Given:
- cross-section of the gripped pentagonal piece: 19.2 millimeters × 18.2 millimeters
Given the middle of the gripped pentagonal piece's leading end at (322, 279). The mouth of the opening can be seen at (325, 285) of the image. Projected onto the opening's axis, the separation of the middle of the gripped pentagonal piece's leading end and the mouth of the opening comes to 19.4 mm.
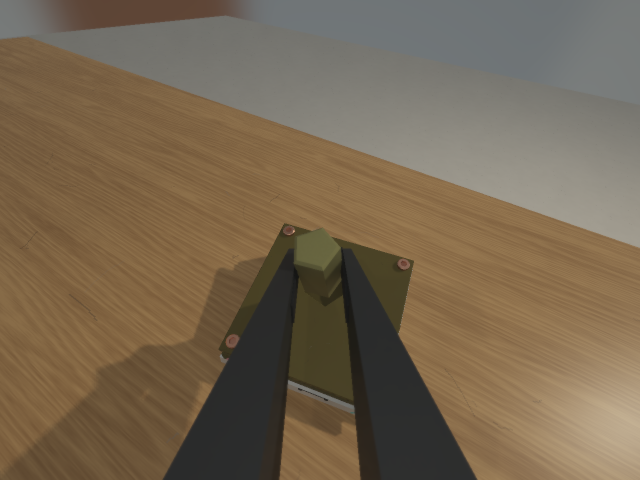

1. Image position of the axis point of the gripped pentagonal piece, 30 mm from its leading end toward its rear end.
(315, 251)
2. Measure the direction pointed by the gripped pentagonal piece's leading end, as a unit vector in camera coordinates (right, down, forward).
[0.09, 0.48, 0.87]
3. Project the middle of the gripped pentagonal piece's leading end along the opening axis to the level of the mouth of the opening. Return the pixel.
(322, 296)
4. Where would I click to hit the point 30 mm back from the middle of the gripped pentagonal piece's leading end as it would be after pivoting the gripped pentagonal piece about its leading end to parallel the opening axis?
(322, 245)
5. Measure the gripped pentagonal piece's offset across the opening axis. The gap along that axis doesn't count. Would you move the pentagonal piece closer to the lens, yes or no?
No
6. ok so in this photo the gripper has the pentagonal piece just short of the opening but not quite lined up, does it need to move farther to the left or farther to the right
farther to the right
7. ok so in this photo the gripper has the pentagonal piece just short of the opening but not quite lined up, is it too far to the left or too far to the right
too far to the left
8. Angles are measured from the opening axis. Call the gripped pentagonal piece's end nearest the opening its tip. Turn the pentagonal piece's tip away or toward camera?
toward
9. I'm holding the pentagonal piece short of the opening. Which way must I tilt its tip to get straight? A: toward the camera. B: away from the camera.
A
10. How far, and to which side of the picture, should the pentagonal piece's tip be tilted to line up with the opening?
5.3° to the left
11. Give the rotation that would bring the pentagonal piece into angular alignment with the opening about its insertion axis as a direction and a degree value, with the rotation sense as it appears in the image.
clockwise 19.5 deg
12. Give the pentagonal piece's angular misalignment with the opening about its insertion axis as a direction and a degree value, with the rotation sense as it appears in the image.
anticlockwise 19.5 deg
